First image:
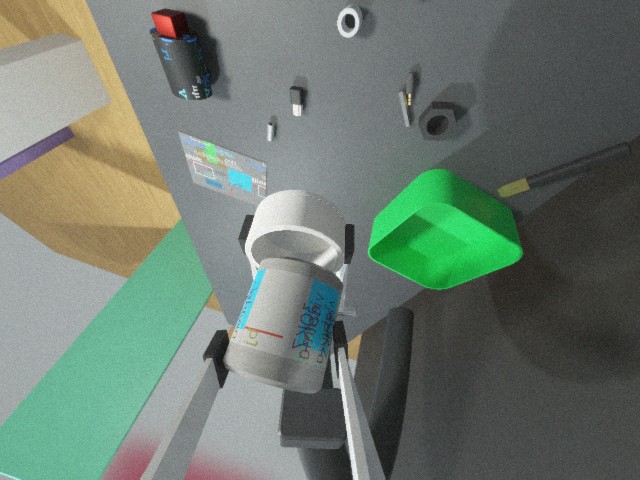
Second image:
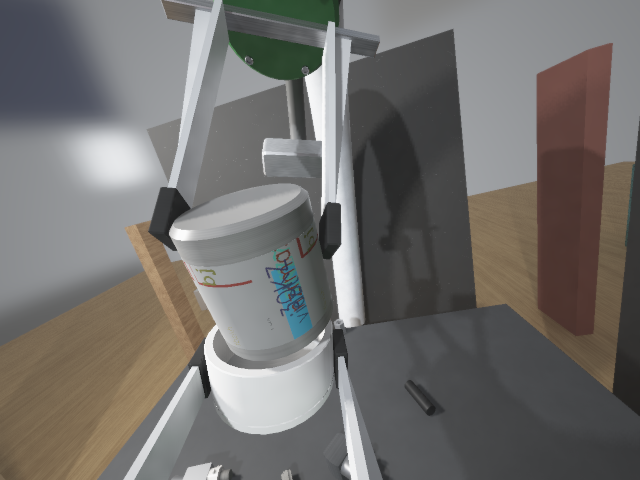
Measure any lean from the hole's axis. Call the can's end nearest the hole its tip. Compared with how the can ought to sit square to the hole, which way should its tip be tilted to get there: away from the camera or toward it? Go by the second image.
Toward it
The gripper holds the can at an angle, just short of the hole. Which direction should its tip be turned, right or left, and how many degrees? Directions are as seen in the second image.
Left, 12 degrees
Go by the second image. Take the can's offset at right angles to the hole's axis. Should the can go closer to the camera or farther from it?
Farther
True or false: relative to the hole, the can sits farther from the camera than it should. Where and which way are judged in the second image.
False
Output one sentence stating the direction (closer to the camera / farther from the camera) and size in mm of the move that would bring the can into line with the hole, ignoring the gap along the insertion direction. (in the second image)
Move it 3.5 mm farther from the camera.
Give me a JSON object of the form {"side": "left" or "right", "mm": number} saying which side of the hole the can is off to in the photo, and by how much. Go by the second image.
{"side": "right", "mm": 4.5}
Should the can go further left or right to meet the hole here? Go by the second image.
left
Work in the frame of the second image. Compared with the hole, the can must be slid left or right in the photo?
Left
